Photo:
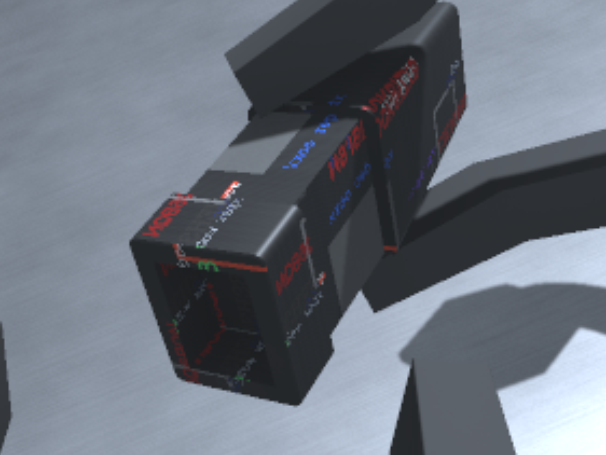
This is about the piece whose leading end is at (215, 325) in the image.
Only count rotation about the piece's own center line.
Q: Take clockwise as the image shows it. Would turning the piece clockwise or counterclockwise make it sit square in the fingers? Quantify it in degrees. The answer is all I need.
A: 20 deg counterclockwise
